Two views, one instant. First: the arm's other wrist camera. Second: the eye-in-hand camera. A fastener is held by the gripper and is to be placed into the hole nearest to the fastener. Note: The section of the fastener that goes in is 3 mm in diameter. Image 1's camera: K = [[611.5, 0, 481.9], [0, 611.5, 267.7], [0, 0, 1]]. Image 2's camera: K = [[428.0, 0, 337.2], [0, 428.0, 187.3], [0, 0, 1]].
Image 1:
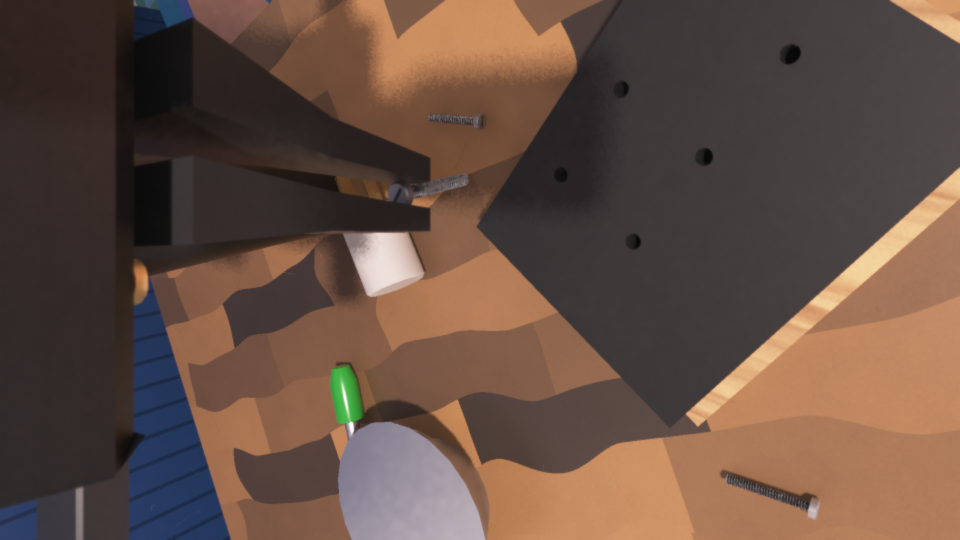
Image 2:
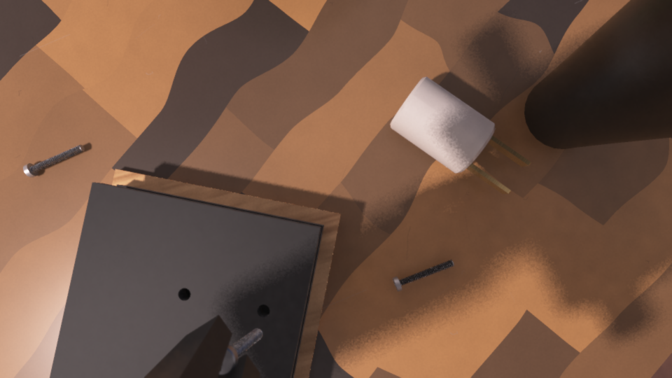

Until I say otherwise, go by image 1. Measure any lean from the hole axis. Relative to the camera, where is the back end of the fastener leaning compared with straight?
Toward the camera

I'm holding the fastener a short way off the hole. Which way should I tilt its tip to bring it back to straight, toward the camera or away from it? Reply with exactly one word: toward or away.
toward

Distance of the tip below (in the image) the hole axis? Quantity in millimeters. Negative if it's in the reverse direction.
-1

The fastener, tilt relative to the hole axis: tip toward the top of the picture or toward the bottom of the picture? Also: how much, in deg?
Up, 6°

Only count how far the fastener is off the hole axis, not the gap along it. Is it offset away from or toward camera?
Away

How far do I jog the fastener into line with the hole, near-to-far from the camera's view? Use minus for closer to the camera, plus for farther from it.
-7 mm
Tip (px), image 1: (463, 179)
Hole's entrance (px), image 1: (560, 174)
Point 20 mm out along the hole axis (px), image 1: (522, 177)
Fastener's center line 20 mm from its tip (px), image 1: (410, 192)
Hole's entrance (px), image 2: (263, 311)
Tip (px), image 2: (257, 333)
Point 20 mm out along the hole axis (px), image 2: (249, 327)
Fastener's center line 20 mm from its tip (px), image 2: (229, 355)
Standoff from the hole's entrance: 36 mm
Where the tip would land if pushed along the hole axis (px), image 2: (280, 302)
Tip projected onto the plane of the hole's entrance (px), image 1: (540, 174)
